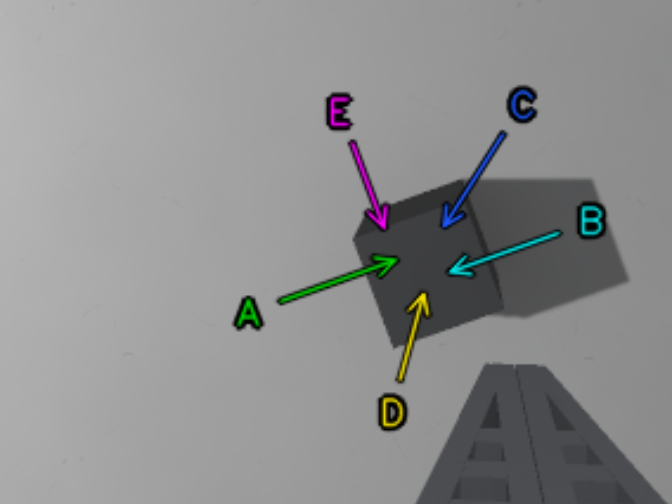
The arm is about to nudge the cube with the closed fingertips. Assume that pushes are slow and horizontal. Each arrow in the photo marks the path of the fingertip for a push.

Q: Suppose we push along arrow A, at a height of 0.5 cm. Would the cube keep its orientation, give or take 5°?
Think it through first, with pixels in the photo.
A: The push goes from (280, 301) to (394, 260).
In the photo, it goes mostly right.
The center of mass is at (430, 258). Projected to the push's height, it's at (431, 247).
The push's line passes through the center of mass.
Pushing right, through the center of mass, slides it with almost no turn.
Answer: Yes.
